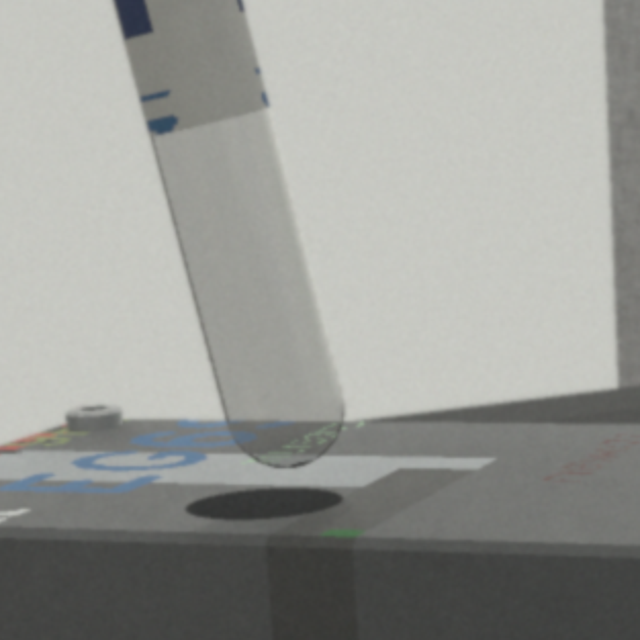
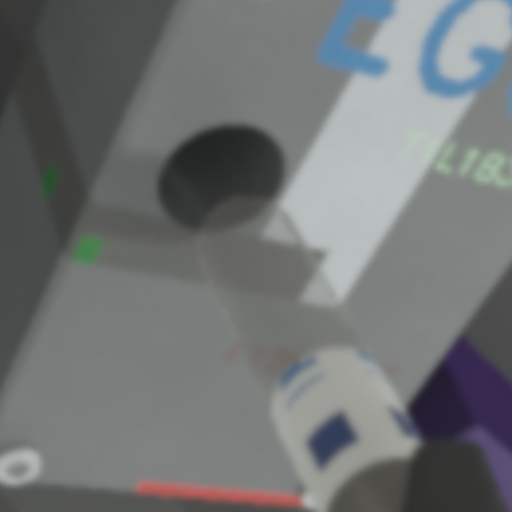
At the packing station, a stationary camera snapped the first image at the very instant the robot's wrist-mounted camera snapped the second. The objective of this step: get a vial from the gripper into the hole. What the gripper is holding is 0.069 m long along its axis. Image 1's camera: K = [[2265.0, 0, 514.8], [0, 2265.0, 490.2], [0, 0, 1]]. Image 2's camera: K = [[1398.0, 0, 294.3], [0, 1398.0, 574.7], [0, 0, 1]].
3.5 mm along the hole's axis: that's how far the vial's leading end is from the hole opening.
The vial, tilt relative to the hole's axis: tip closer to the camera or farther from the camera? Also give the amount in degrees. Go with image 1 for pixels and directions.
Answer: 0°

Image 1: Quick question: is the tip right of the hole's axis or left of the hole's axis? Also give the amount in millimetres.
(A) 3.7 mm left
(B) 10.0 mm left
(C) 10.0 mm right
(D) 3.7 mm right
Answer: D

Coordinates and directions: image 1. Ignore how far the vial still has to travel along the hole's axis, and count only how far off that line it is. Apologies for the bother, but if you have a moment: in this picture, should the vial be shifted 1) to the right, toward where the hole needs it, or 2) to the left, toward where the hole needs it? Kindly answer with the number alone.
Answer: 2

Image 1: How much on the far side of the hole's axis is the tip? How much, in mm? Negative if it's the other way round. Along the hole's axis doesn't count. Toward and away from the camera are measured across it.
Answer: 0.7

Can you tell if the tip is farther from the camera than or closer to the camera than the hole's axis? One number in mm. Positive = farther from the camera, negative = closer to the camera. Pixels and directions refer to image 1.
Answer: 0.7

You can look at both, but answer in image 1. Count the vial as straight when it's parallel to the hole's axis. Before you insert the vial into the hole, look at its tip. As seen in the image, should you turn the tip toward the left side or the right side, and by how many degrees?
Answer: The left side, 11 degrees

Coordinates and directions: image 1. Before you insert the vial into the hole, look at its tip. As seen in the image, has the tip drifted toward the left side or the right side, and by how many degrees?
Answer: The right side, 11 degrees
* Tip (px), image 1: (299, 464)
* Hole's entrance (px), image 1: (264, 503)
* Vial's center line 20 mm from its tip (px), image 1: (247, 265)
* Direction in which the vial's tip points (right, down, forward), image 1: [0.23, 0.95, 0.21]
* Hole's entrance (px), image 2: (222, 179)
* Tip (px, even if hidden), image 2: (236, 223)
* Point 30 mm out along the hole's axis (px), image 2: (299, 366)
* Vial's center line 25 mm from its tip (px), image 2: (300, 345)
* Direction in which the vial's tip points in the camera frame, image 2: [-0.30, -0.68, 0.67]
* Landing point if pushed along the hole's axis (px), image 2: (228, 203)
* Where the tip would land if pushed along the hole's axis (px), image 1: (302, 499)
